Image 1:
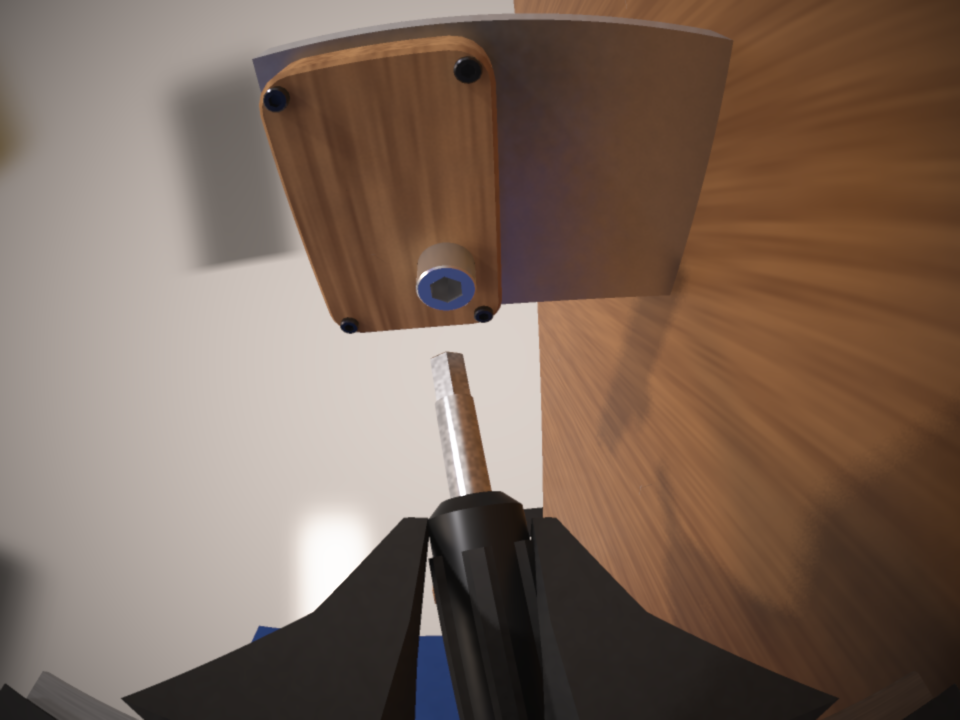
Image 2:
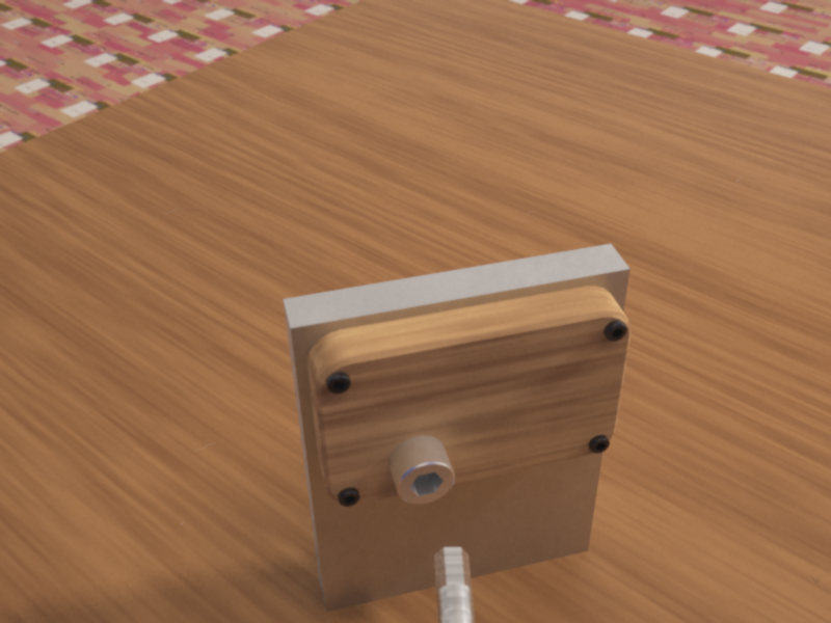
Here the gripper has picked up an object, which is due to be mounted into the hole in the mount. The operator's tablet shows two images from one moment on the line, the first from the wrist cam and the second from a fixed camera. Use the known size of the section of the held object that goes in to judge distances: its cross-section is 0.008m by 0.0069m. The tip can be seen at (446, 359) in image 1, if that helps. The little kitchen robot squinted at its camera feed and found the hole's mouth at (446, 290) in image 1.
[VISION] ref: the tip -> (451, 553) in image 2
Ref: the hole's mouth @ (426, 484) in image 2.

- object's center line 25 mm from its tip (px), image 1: (467, 473)
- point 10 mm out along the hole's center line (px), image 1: (446, 318)
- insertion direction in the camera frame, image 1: [-0.06, -0.77, 0.63]
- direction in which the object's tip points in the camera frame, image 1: [-0.19, -0.87, 0.45]
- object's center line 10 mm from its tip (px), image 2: (454, 593)
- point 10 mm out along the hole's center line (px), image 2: (437, 514)
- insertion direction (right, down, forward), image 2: [-0.25, -0.59, 0.76]
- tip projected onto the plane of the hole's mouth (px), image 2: (426, 484)
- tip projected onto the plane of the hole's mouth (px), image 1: (446, 290)
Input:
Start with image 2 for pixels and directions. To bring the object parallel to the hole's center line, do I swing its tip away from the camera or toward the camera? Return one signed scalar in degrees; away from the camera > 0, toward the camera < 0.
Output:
4
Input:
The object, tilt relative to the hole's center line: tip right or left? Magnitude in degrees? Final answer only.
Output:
13° right
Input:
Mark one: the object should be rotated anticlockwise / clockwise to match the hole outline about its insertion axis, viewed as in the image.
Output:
anticlockwise
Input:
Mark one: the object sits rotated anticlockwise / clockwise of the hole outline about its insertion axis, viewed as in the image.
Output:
clockwise
